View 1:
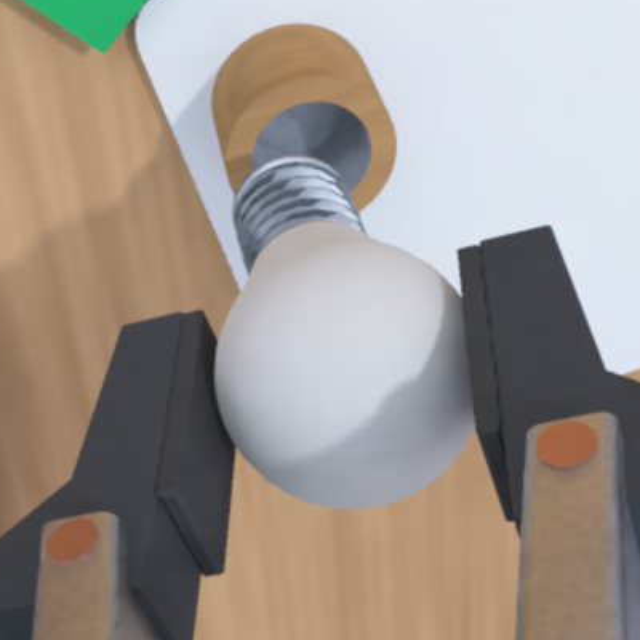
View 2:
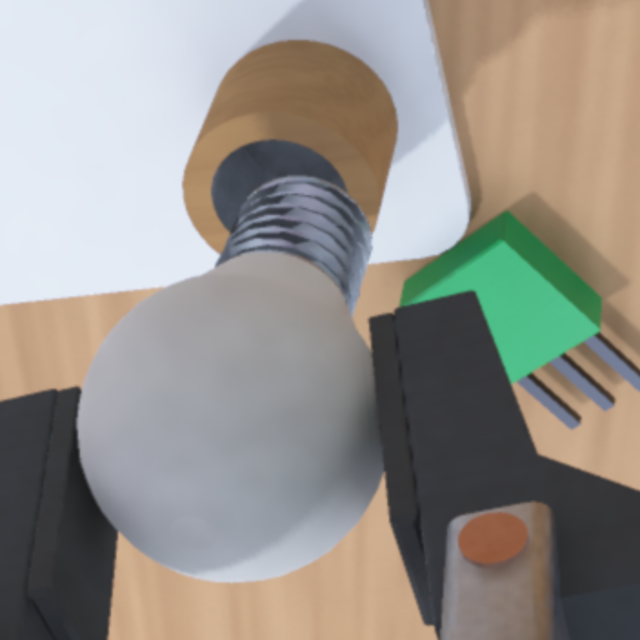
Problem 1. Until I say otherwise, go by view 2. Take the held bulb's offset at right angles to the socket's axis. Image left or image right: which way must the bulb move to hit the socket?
Image left

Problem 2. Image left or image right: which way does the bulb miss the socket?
Image right

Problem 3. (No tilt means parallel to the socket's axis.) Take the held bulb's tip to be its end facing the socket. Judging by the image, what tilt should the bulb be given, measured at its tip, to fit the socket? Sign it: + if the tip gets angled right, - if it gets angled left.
-2°

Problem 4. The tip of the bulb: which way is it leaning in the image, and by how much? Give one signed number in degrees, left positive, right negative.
-2°

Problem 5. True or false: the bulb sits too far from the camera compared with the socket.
False

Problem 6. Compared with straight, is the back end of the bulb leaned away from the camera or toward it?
Toward the camera

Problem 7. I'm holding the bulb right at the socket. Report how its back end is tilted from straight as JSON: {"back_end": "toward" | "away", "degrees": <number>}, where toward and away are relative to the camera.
{"back_end": "toward", "degrees": 2}
